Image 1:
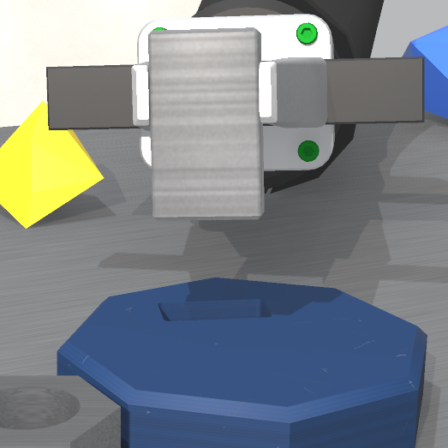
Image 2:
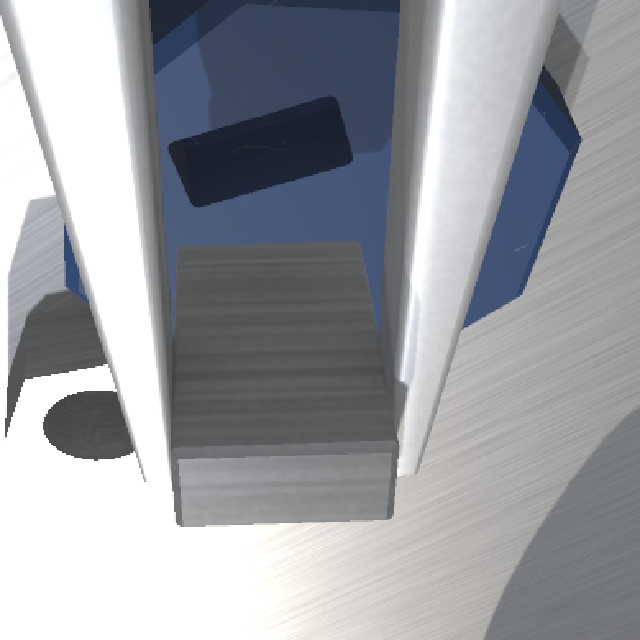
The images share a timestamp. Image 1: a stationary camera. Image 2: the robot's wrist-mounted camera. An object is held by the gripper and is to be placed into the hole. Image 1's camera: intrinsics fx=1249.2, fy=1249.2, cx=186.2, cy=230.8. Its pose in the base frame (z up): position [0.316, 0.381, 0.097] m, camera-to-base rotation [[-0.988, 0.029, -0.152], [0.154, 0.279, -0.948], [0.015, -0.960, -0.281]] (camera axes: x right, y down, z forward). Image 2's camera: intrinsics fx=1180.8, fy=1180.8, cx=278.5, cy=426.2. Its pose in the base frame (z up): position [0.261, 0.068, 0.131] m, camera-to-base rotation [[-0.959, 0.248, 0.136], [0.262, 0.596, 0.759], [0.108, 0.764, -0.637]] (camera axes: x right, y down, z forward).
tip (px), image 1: [209, 218]
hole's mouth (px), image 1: [214, 309]
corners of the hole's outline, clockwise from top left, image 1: [157, 302], [261, 298], [273, 317], [164, 321]
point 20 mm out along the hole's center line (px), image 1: [216, 210]
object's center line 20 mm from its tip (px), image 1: [207, 111]
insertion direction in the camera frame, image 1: [-0.01, 0.96, 0.28]
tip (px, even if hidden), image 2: [269, 277]
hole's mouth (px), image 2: [261, 153]
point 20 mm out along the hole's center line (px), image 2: [279, 265]
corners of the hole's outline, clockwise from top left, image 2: [165, 144], [335, 93], [354, 162], [193, 209]
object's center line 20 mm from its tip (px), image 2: [277, 387]
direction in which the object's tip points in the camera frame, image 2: [-0.05, -0.64, 0.76]
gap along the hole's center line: 19.2 mm
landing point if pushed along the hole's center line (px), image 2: [253, 170]
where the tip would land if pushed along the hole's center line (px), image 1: [207, 313]
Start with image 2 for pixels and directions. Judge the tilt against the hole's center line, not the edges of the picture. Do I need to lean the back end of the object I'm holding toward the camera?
No.
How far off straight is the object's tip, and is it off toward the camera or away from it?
10°, away from the camera
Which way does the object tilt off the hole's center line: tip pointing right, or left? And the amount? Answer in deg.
right, 2 deg
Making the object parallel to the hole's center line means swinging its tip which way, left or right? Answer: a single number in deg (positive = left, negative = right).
2
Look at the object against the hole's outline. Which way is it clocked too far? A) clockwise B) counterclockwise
A
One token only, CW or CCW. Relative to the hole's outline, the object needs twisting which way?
CCW
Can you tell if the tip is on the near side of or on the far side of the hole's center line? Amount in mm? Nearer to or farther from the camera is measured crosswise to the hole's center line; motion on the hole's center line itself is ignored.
far side, 2.3 mm
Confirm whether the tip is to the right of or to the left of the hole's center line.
left
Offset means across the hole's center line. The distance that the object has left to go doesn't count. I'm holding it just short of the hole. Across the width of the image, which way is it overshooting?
To the left.
